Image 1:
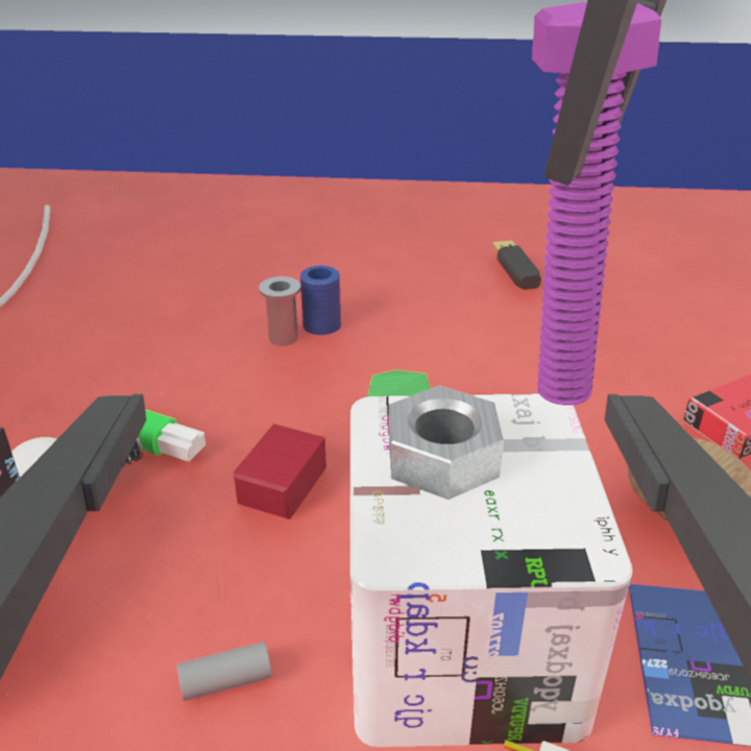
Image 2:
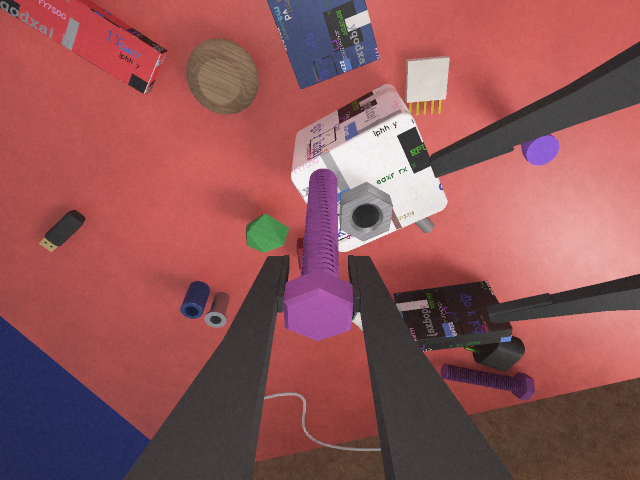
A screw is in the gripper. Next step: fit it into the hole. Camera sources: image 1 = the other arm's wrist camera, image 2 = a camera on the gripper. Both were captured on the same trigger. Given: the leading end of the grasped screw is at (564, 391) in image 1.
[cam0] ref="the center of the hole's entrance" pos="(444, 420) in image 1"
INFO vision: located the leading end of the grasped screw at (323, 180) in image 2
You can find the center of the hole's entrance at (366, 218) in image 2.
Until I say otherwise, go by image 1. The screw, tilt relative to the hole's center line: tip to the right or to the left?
Right
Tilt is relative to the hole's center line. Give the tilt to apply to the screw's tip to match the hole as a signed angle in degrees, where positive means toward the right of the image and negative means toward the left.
-3.2°
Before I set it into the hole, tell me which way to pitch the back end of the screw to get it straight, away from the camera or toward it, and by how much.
Toward the camera by 2.7°
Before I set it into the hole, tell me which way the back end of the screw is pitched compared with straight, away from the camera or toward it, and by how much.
Away from the camera by 2.7°
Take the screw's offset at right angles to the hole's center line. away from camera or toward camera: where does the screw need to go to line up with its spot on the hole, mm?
toward camera, 17 mm
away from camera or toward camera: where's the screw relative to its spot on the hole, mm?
away from camera, 17 mm
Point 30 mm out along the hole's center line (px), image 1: (450, 328)
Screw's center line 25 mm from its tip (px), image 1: (570, 314)
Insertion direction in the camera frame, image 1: [0.00, 0.82, 0.57]
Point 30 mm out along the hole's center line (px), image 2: (371, 246)
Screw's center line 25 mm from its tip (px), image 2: (322, 204)
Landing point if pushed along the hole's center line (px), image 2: (323, 178)
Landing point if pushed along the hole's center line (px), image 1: (563, 397)
